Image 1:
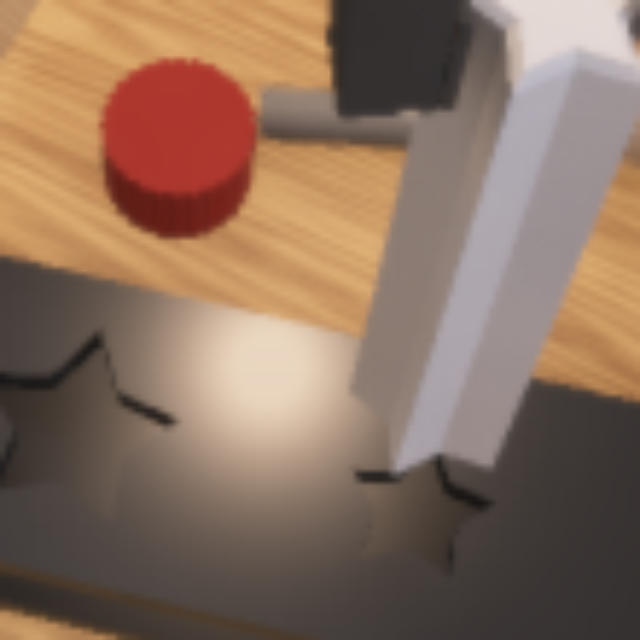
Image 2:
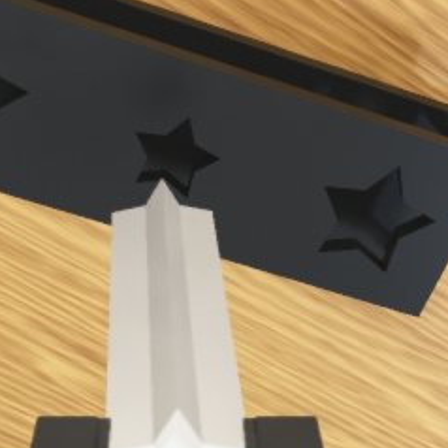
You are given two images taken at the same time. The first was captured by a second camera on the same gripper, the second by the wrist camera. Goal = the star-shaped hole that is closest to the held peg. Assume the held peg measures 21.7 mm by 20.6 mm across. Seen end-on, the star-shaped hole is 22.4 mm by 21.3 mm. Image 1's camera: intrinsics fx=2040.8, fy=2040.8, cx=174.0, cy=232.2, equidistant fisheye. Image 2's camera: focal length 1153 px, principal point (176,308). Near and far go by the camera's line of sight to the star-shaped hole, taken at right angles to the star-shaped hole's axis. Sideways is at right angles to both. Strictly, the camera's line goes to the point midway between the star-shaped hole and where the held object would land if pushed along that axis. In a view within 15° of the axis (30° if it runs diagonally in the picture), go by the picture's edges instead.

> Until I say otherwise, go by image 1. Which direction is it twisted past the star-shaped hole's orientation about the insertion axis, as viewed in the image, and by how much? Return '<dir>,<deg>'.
counterclockwise,19
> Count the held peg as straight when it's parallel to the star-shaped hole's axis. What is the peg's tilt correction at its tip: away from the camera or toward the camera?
The tip needs 5° away from the camera.
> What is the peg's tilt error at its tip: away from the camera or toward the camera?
The tip is off by 5° toward the camera.
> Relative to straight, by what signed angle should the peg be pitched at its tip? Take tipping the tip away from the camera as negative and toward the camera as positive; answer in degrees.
-5°
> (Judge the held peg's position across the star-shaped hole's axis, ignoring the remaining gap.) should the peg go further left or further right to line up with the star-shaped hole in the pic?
further right
